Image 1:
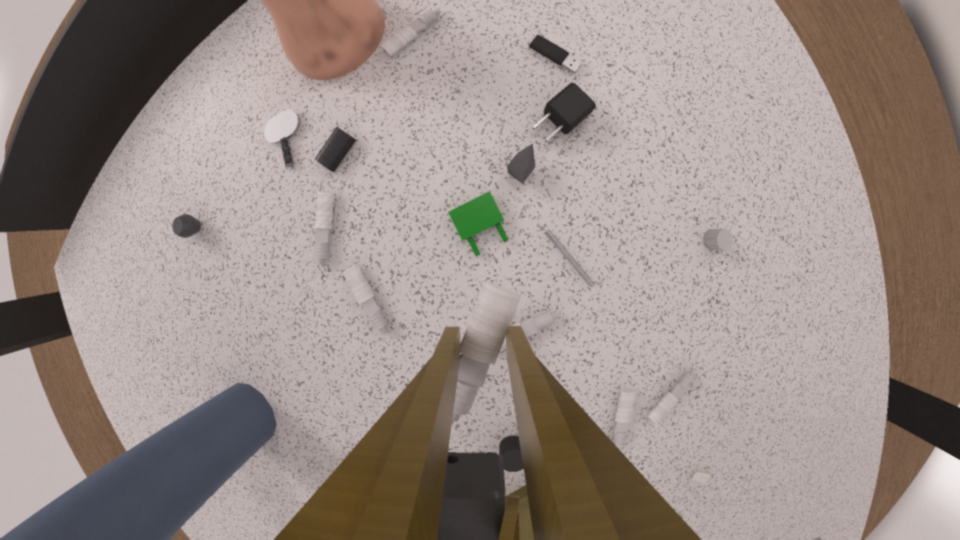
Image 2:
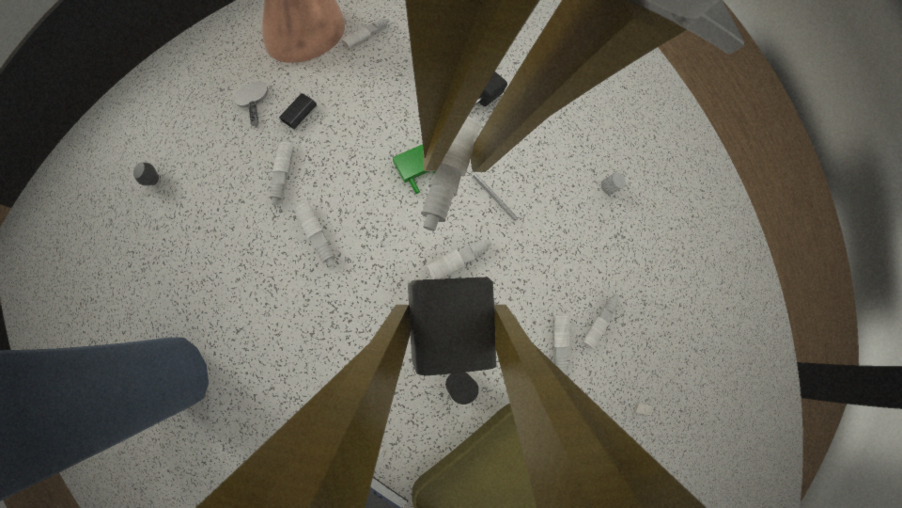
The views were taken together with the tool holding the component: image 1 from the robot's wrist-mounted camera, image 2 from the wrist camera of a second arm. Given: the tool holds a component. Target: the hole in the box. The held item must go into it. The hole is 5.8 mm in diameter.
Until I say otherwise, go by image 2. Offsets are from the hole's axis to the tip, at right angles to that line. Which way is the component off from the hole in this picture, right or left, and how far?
Right, 1.0 mm
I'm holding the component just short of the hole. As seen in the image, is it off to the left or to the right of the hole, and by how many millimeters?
To the right, 1.0 mm
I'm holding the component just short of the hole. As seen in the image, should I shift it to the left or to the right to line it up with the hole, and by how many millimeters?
To the left, 1.0 mm
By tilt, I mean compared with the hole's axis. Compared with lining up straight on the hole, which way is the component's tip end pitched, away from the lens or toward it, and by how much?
Toward the lens, 4.3°
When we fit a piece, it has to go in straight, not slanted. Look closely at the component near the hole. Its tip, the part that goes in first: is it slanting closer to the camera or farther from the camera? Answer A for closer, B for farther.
A
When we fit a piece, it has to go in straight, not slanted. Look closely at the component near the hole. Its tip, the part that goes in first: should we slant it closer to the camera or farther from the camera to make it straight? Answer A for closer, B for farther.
B
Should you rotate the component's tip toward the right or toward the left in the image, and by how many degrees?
Toward the right, 20.7°
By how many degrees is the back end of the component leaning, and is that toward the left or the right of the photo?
20.7°, toward the right.
